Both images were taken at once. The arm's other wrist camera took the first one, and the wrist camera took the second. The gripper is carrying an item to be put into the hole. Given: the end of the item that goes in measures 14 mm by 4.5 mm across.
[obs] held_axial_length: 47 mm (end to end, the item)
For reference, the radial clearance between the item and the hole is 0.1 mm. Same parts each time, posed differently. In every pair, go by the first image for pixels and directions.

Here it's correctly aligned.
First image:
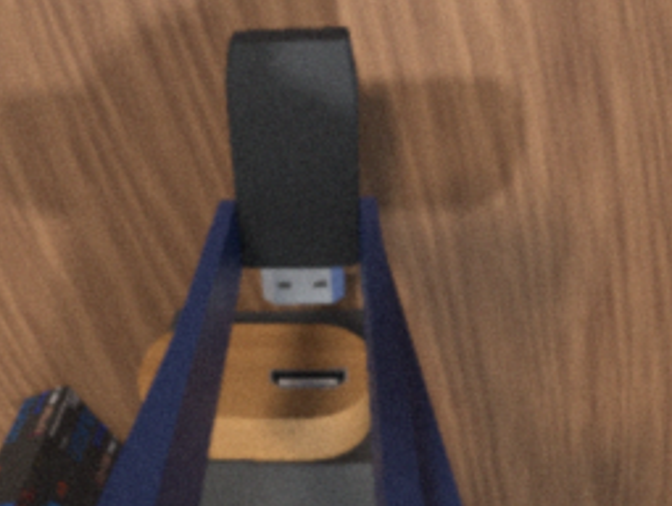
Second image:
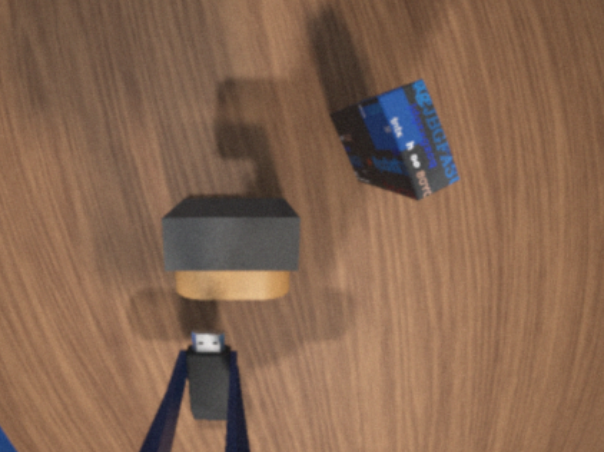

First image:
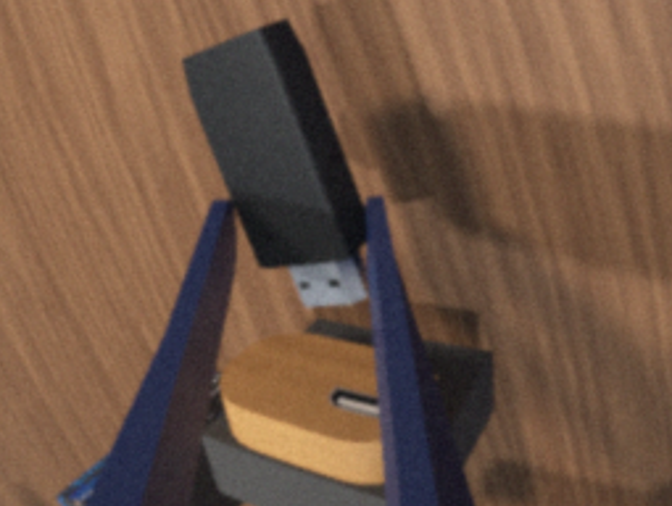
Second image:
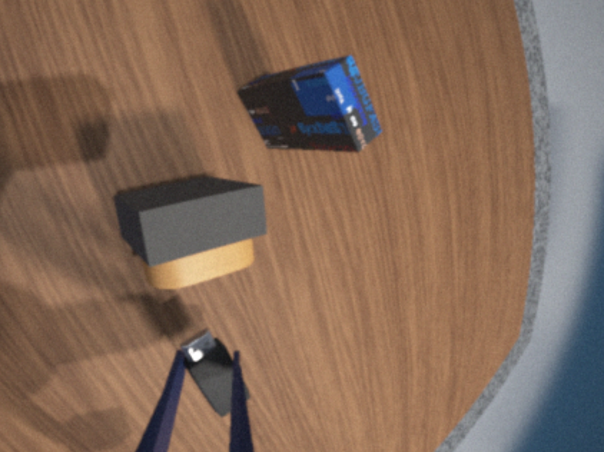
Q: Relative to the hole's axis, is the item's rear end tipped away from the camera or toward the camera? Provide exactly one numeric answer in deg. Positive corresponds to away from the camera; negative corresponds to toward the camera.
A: 9.3

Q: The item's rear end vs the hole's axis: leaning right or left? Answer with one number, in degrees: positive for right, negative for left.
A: -12.2

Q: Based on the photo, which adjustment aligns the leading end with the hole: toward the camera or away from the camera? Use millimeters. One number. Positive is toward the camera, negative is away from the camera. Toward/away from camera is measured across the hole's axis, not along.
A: -3.1

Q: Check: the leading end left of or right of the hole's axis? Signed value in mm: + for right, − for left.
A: -2.3

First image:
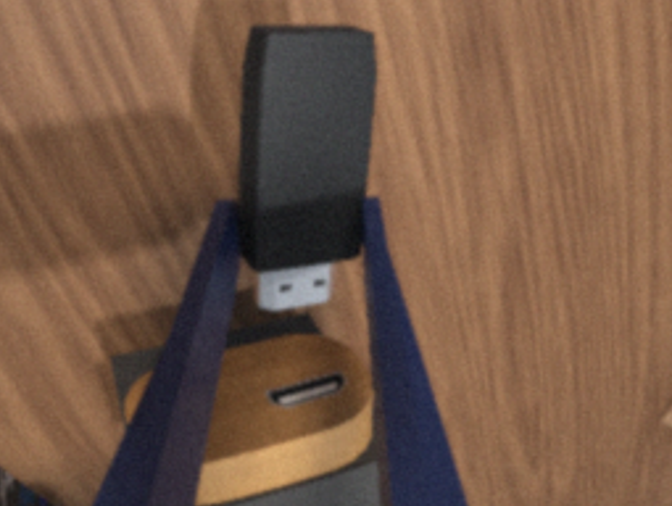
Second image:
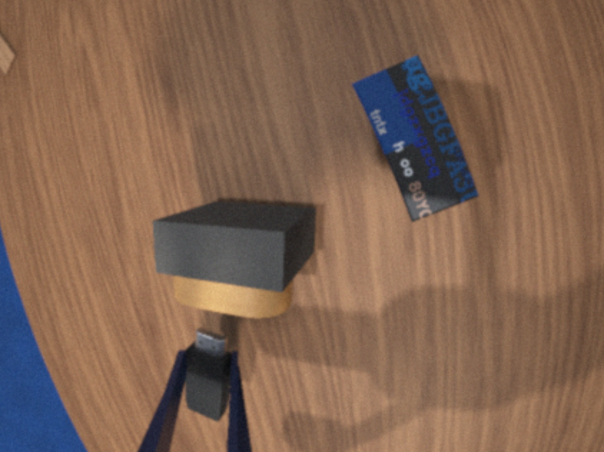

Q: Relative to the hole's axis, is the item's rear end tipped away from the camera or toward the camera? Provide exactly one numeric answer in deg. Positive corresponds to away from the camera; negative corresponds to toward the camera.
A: 5.5

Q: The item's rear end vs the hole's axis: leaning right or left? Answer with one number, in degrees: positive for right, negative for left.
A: 5.9

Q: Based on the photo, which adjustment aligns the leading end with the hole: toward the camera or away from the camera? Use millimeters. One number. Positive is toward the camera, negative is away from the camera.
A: 3.3

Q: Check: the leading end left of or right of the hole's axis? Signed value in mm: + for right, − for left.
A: -1.2

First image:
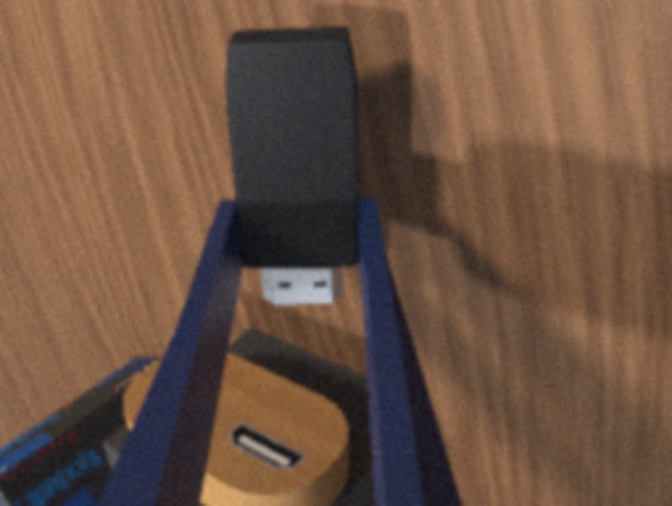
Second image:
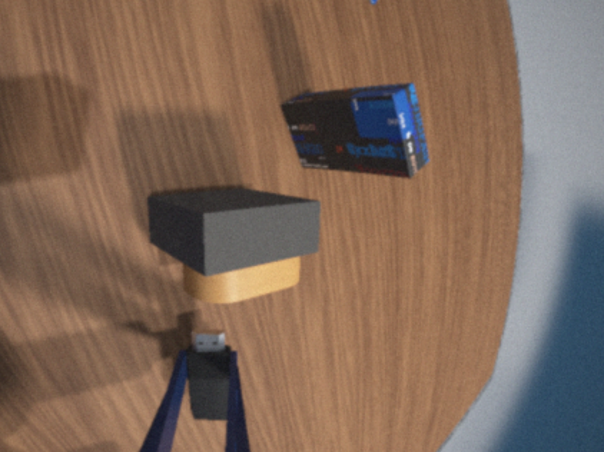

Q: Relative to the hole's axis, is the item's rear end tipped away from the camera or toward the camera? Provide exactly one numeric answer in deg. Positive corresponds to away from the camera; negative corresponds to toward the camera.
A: 0.0

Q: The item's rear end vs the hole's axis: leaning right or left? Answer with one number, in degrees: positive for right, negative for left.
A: 0.0

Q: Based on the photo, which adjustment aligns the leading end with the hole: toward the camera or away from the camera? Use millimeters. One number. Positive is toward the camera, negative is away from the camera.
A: 12.8

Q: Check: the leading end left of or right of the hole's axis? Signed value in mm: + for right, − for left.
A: 9.4
